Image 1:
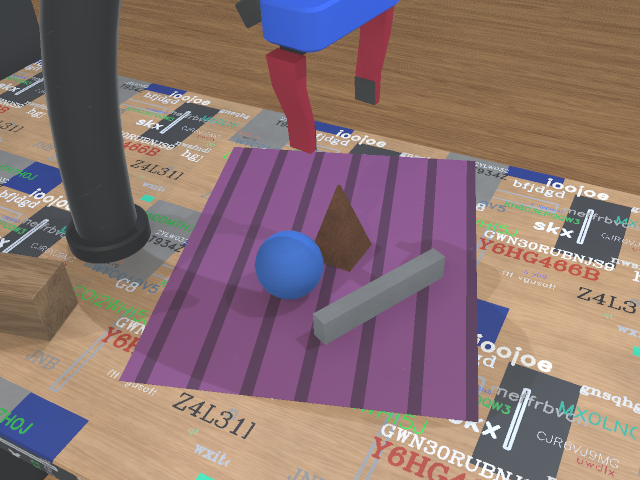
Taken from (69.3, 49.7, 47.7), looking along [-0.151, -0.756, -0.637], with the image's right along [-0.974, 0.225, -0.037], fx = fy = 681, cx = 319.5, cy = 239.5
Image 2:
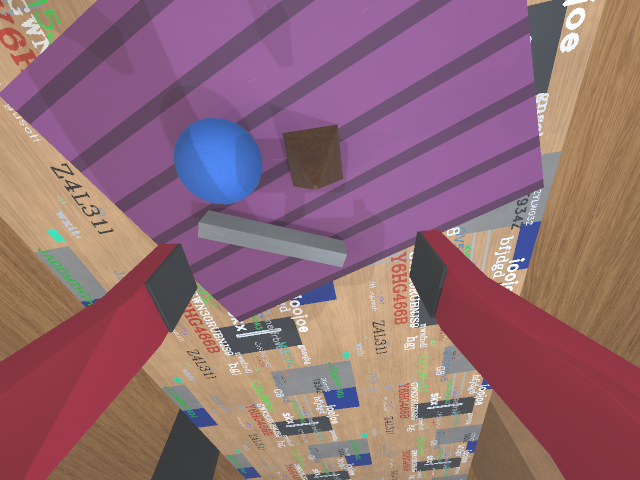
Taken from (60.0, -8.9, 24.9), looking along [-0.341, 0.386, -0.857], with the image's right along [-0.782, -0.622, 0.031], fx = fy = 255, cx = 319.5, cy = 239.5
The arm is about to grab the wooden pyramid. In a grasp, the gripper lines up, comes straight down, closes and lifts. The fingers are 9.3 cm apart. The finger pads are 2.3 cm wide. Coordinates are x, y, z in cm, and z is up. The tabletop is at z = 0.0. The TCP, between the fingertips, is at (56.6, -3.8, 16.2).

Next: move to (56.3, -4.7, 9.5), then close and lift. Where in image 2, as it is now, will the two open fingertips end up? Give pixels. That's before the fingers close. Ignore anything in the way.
(243, 196) and (390, 188)

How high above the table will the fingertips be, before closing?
9.5 cm

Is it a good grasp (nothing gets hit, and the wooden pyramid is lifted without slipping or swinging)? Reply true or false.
false
